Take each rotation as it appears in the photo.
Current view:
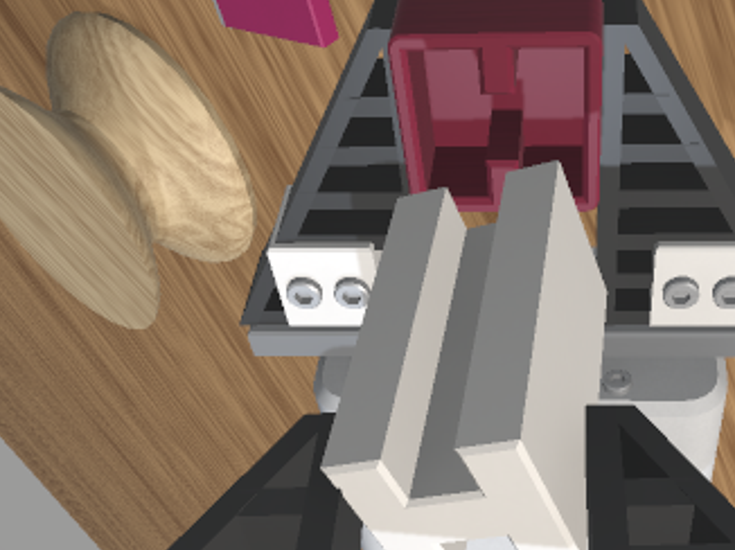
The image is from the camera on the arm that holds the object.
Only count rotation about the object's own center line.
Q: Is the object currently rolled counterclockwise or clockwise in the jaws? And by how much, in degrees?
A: Counterclockwise, 17.0 degrees
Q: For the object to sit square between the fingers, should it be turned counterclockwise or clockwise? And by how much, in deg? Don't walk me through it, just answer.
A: Clockwise, 17.0 degrees
